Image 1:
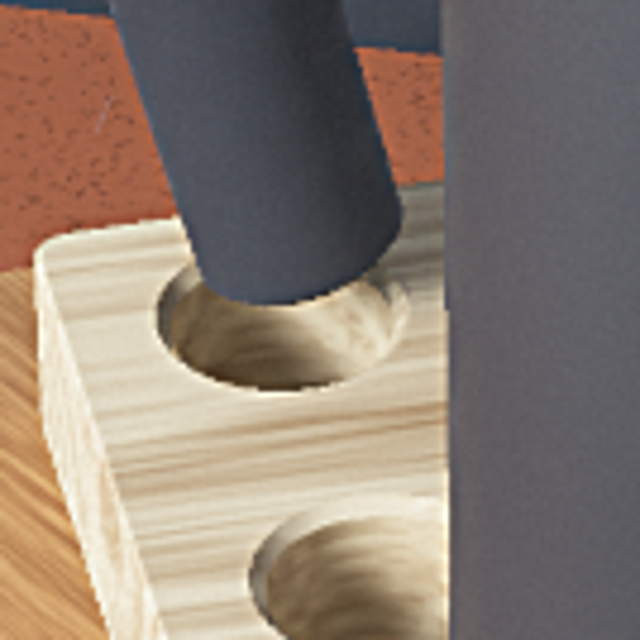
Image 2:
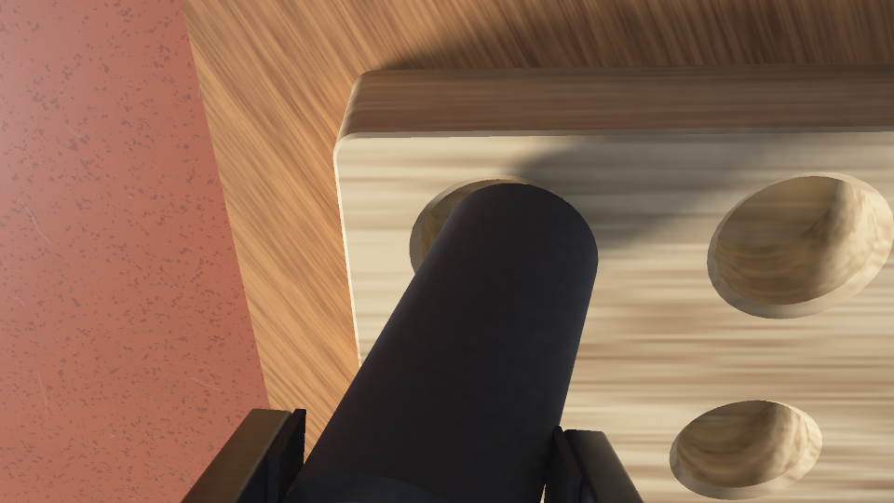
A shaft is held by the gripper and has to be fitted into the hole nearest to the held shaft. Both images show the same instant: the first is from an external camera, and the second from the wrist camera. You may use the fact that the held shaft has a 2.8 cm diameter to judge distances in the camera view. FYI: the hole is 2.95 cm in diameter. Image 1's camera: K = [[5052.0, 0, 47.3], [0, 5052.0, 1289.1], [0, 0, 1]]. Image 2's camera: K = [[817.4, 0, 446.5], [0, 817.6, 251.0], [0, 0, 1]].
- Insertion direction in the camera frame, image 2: [0.03, -0.58, 0.81]
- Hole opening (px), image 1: (282, 313)
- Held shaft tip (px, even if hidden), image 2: (520, 248)
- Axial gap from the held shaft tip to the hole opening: 6.0 mm
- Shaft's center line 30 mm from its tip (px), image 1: (243, 58)
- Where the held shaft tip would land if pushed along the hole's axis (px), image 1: (303, 287)
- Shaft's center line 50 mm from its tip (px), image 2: (441, 443)
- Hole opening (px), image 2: (497, 251)
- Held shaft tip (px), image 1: (303, 249)
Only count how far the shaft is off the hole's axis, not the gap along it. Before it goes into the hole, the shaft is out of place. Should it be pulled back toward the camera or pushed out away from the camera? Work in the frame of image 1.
Pulled back
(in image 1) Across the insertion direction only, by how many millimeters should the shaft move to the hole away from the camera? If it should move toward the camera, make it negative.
-5.8 mm
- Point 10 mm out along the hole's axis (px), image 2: (498, 284)
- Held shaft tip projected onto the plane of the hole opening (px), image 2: (519, 229)
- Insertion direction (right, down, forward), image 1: [0.04, 0.68, 0.73]
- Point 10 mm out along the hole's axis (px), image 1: (281, 250)
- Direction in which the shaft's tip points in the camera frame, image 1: [0.29, 0.66, 0.69]
